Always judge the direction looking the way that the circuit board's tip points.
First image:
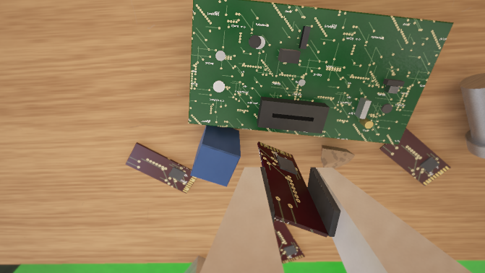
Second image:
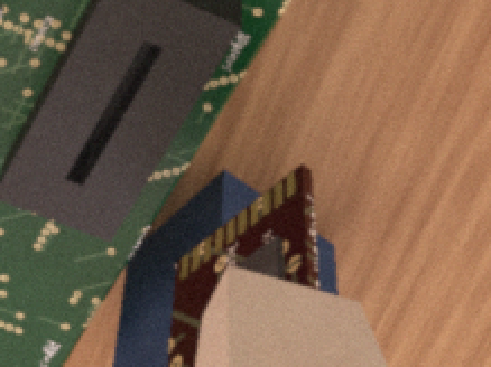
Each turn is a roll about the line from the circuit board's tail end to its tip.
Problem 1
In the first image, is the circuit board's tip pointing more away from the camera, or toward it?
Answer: away
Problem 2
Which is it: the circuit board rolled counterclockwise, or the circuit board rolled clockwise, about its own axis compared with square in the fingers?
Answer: clockwise
